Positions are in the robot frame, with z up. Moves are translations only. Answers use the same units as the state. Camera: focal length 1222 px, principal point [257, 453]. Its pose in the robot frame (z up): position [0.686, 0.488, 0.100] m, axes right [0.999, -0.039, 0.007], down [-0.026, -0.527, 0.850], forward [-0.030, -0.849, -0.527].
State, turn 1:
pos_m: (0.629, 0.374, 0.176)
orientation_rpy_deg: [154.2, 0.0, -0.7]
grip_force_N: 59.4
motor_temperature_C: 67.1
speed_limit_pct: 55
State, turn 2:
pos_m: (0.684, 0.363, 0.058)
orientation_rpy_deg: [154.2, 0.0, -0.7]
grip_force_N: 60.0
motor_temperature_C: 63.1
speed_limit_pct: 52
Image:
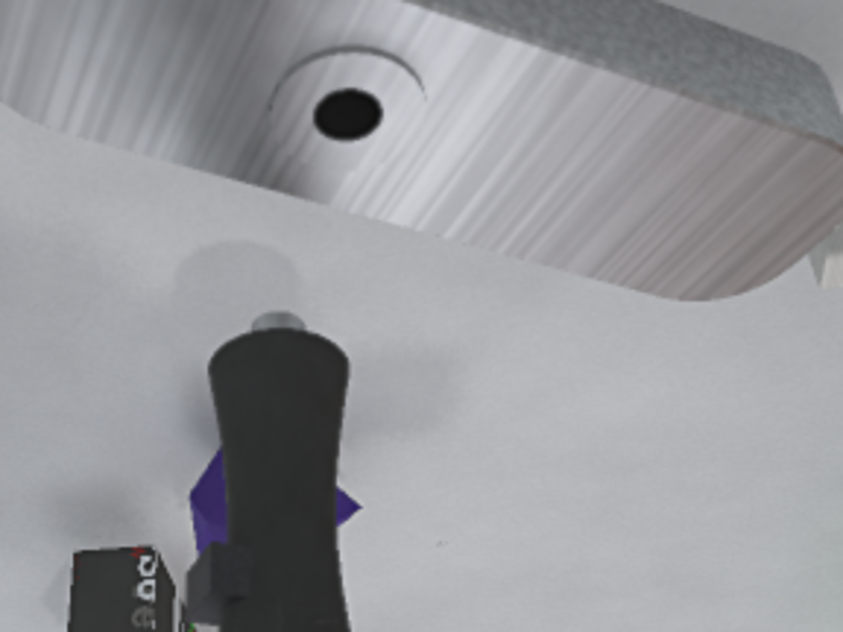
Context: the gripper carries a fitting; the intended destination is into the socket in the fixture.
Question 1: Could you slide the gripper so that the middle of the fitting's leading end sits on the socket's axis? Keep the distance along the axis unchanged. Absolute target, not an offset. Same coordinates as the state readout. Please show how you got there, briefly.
Now at (0.684, 0.363, 0.058)
Move by (0.008, 0.033, 0.000)
x: 0.684 + 0.008 = 0.692
y: 0.363 + 0.033 = 0.396
z: 0.058 + 0.000 = 0.058
Answer: (0.692, 0.396, 0.058)
